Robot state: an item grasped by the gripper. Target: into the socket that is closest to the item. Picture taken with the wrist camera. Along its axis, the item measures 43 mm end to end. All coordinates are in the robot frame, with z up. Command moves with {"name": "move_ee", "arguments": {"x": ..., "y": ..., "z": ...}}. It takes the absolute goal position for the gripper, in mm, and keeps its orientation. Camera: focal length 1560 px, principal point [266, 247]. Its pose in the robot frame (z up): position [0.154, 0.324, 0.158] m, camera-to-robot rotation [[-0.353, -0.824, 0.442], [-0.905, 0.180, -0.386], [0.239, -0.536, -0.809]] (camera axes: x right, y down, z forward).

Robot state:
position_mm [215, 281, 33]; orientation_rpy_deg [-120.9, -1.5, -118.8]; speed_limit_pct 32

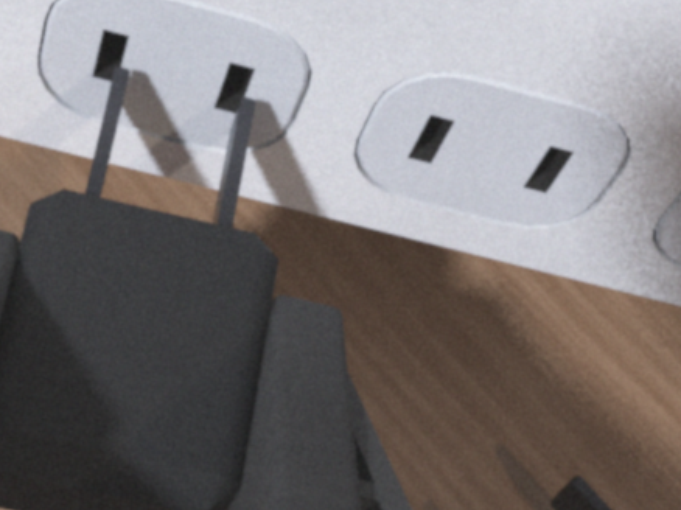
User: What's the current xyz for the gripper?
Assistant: [215, 281, 33]

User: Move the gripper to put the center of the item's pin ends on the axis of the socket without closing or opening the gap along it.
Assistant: {"name": "move_ee", "arguments": {"x": 216, "y": 282, "z": 35}}
